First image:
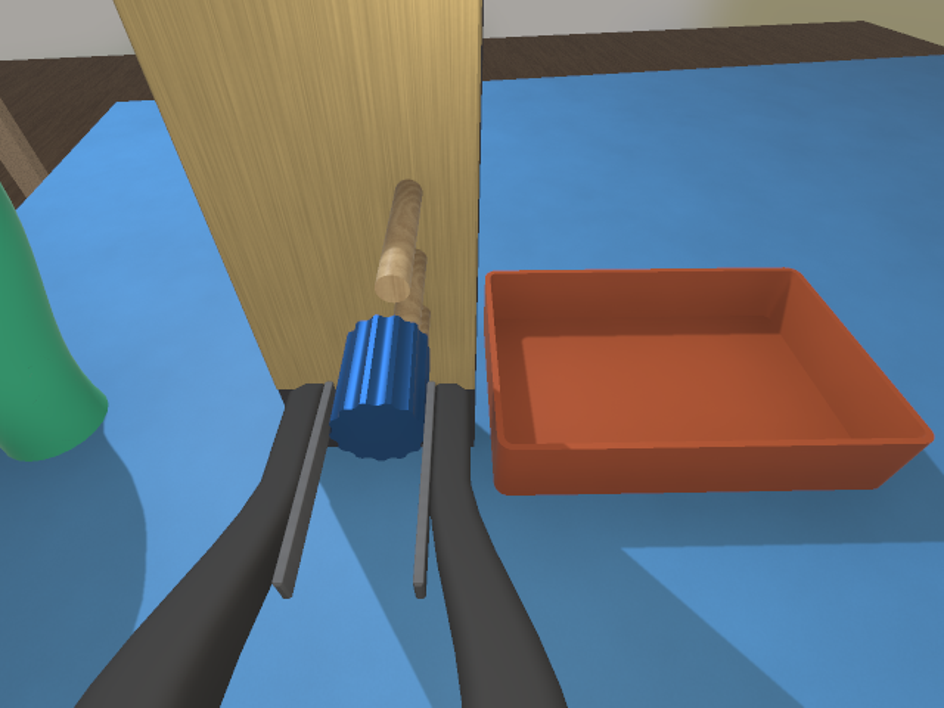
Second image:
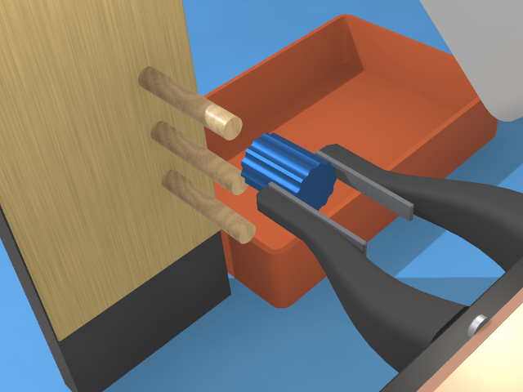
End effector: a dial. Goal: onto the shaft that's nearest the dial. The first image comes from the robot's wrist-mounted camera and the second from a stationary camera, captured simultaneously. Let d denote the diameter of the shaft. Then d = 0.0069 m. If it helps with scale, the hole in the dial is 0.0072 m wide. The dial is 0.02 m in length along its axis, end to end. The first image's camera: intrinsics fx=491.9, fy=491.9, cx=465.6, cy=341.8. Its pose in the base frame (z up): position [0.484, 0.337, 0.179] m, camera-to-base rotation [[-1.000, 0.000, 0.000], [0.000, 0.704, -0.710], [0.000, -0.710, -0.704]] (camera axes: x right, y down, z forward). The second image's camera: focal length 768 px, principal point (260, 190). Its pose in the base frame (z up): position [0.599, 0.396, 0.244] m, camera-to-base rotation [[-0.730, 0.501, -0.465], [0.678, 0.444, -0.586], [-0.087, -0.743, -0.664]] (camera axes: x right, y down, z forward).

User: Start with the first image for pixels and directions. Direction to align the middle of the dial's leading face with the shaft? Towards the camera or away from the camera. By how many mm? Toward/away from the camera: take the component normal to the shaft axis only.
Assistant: Towards, 5 mm
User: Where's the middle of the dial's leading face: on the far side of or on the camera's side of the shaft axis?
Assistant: Far side
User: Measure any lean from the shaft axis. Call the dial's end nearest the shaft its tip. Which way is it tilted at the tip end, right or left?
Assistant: left
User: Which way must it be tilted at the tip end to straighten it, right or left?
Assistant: right
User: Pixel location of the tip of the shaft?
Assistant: (392, 289)
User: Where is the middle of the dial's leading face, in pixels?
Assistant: (388, 345)
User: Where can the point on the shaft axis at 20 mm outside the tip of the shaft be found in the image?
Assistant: (379, 363)
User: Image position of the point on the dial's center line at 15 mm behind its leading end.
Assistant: (381, 409)
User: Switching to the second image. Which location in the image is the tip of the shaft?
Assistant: (232, 128)
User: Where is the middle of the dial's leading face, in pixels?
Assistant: (261, 158)
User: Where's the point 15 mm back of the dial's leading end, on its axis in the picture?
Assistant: (302, 182)
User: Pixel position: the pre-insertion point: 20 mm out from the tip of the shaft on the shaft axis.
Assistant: (283, 159)
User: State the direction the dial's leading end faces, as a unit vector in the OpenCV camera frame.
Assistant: [-0.70, -0.42, 0.58]
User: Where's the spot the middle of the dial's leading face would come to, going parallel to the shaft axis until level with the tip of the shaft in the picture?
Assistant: (234, 142)
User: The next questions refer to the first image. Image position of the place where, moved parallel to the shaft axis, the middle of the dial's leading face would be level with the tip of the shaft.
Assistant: (394, 307)
